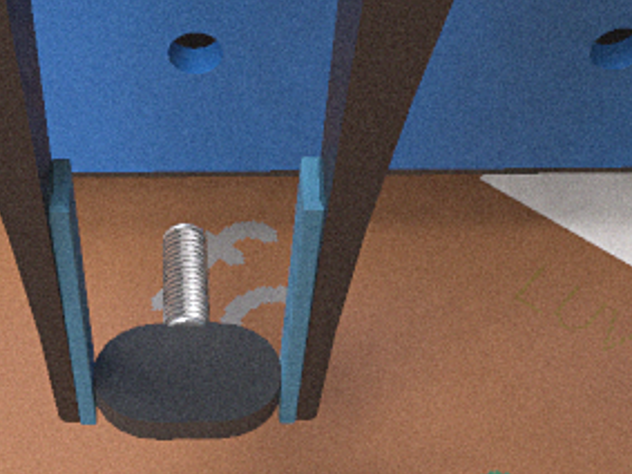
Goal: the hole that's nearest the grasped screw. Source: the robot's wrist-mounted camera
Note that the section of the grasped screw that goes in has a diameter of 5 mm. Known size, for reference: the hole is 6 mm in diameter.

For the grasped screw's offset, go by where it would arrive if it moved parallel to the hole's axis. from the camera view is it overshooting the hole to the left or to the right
to the left
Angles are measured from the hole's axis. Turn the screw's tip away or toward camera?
toward
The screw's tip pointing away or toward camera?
away
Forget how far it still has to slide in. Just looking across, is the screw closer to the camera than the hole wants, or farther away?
farther away
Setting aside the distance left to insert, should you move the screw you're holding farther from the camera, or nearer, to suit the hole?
Nearer
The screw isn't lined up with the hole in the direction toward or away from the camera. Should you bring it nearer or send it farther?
Nearer
